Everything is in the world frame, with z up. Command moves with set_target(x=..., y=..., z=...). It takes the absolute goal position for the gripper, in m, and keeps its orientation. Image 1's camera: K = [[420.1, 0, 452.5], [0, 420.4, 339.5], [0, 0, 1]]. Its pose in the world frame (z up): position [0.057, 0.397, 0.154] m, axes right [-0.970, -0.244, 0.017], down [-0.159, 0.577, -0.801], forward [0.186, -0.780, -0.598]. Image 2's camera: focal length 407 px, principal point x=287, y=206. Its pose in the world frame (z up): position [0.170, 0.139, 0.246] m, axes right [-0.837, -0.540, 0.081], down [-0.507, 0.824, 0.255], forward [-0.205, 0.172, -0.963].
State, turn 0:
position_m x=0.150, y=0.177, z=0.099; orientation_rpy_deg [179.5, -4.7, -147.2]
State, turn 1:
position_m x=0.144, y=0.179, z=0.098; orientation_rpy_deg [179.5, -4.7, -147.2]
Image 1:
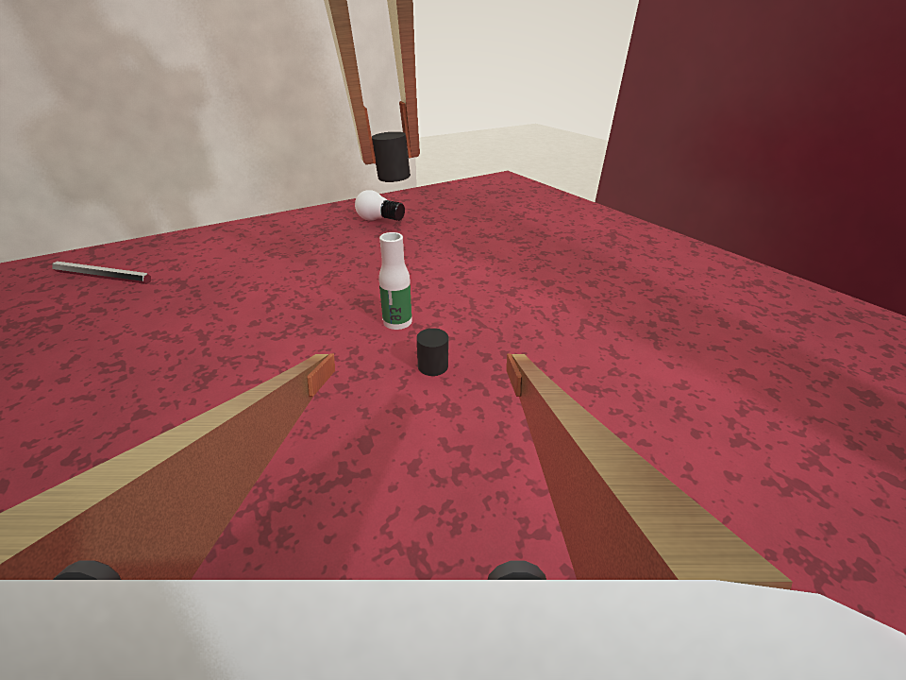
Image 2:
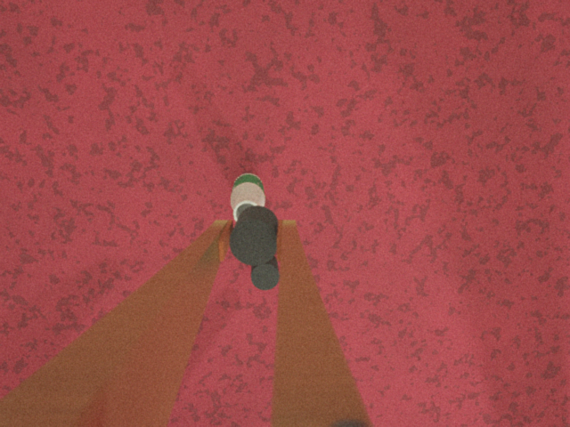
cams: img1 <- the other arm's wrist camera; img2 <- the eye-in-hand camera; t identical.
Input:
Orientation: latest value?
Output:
[179.5, -4.7, -147.2]

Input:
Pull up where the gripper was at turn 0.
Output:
x=0.150, y=0.177, z=0.099

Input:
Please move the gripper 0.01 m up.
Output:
set_target(x=0.144, y=0.179, z=0.108)
